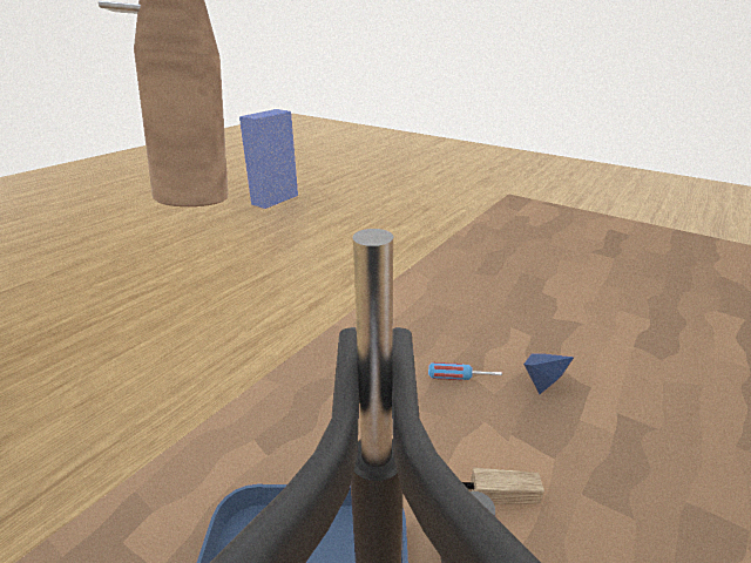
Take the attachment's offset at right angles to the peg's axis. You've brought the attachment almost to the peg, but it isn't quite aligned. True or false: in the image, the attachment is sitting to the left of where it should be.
True
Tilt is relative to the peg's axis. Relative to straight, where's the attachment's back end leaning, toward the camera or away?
It's leaning away from the camera.
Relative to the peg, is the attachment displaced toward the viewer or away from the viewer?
Away from the viewer
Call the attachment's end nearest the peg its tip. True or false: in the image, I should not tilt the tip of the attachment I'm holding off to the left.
True
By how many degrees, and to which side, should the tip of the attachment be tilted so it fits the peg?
6.1° to the right
